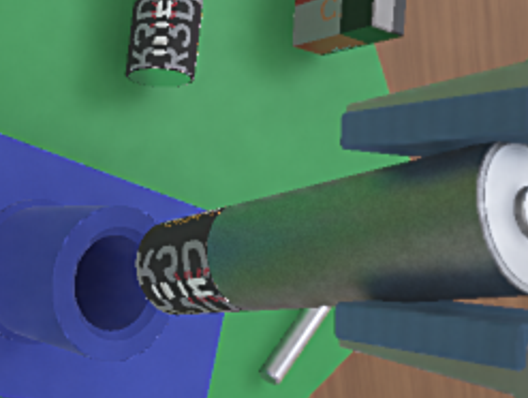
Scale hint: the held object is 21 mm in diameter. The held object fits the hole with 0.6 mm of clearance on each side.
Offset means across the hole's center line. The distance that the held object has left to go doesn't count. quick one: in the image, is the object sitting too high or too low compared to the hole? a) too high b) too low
a
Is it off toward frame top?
Yes
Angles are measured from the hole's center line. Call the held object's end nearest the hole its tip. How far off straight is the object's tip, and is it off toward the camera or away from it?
4°, away from the camera
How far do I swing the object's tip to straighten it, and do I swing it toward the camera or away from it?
4°, toward the camera
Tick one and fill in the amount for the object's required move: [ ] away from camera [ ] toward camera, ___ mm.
Toward camera, 8.7 mm
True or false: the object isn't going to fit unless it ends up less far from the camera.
True
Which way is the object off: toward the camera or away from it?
Away from the camera, 8.7 mm.
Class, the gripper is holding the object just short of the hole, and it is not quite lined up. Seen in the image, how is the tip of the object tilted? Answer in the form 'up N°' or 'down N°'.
down 9°
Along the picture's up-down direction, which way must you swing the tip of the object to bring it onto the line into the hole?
Upward
